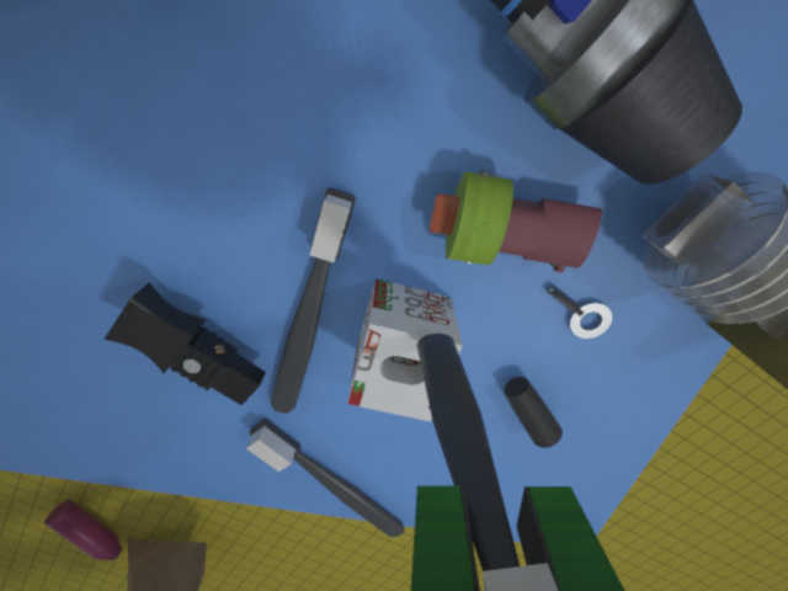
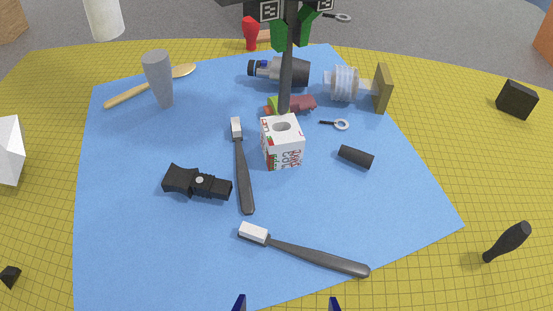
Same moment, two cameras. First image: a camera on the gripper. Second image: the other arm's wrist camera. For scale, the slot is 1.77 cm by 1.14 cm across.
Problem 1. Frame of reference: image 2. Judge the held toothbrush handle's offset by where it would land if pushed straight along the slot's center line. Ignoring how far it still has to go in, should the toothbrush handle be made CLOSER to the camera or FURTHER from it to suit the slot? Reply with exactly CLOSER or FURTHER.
CLOSER
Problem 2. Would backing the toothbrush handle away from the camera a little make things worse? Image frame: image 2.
Yes
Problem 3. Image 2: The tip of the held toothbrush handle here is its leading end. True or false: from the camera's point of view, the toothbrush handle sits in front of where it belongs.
False
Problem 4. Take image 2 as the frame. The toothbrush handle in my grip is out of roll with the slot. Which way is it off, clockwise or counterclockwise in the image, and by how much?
Counterclockwise, by 22°.
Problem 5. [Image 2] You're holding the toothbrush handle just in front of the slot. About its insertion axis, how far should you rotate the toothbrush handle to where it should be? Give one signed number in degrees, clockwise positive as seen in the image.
+22°
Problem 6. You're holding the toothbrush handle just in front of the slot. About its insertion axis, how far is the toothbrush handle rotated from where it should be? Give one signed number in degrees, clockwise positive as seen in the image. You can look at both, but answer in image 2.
-22°
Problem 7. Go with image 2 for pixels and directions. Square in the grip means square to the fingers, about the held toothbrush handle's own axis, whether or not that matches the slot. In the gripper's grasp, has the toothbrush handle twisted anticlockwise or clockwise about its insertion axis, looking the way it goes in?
Anticlockwise
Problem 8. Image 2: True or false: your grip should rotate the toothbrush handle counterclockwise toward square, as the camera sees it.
False
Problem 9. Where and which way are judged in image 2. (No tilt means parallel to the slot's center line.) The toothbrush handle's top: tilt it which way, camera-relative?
Toward the camera.
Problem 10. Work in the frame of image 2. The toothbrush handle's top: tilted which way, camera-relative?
Away from the camera.
